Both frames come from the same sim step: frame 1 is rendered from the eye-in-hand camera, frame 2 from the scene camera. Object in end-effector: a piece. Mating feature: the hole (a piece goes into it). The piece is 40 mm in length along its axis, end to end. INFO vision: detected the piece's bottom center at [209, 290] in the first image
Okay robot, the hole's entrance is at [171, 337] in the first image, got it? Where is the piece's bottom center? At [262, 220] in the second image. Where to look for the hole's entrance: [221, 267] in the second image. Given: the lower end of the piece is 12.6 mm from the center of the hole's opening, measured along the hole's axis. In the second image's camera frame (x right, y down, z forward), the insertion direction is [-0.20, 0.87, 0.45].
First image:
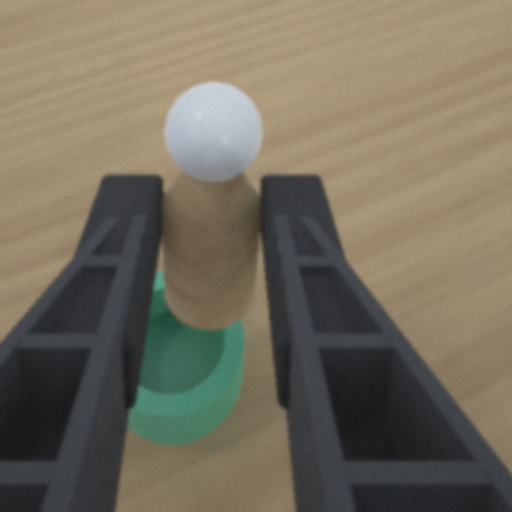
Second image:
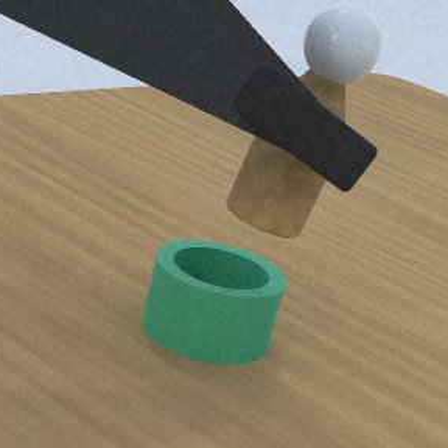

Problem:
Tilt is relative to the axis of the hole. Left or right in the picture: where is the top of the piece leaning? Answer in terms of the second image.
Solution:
Right
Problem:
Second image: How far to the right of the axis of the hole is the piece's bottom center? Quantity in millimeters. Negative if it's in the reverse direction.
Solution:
5
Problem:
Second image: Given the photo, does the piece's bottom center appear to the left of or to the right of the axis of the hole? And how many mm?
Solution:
Right, 5 mm
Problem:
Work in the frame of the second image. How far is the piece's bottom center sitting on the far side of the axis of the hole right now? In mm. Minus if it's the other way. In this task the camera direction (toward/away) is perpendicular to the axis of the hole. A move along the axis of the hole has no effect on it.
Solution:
-5
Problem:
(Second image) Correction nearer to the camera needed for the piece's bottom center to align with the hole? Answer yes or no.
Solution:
No
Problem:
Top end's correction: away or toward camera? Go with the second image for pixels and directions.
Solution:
toward
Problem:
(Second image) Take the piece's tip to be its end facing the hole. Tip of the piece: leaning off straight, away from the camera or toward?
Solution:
Toward
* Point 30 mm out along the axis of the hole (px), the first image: [160, 244]
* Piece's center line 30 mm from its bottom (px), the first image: [213, 149]
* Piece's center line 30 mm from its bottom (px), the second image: [334, 62]
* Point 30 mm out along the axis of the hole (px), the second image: [260, 113]
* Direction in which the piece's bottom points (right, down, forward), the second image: [-0.37, 0.84, 0.39]
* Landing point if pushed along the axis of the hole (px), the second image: [245, 283]
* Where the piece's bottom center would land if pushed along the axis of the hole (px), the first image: [210, 325]
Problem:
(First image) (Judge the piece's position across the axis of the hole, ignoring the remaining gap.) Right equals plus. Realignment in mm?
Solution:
-7 mm
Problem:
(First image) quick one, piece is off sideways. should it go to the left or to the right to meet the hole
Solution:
to the left
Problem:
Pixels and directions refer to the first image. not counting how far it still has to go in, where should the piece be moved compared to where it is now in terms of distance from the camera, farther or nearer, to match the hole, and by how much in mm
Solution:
nearer, 1 mm
